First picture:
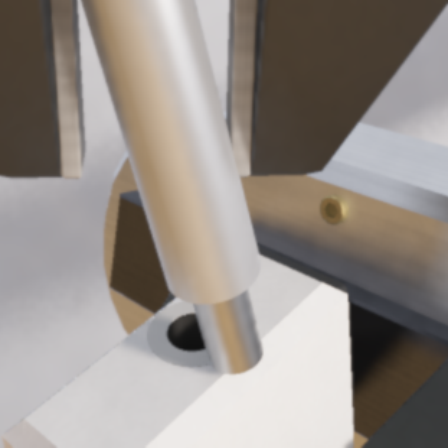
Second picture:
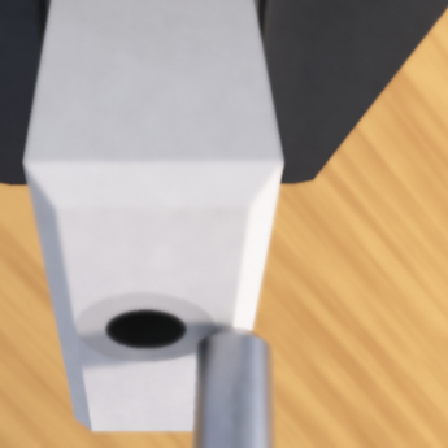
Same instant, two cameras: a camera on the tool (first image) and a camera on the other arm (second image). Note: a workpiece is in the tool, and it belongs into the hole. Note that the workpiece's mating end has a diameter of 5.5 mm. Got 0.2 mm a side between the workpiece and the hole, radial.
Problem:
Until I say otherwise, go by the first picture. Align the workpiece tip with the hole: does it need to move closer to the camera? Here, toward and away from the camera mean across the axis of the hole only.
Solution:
no
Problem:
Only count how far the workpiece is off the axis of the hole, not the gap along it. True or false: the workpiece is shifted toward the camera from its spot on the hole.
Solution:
True
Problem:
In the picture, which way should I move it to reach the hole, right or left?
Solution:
left
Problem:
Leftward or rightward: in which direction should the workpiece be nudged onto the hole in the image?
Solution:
Leftward
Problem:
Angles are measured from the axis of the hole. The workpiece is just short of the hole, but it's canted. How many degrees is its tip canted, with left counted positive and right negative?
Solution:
-7.2°
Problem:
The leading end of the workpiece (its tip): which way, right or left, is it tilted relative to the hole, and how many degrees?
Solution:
Right, 7.2°
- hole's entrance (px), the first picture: [194, 331]
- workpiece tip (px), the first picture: [238, 359]
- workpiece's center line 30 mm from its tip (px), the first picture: [163, 93]
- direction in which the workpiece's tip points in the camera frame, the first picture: [0.26, 0.90, 0.36]
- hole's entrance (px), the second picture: [146, 329]
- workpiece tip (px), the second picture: [234, 338]
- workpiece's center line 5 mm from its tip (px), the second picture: [234, 409]
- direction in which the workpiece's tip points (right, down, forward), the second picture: [0.09, -0.75, 0.65]
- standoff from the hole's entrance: 0.4 mm
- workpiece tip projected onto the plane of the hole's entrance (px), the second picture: [234, 333]
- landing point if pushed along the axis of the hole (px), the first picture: [238, 362]
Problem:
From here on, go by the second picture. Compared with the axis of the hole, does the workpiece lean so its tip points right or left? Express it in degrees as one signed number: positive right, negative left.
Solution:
5.5
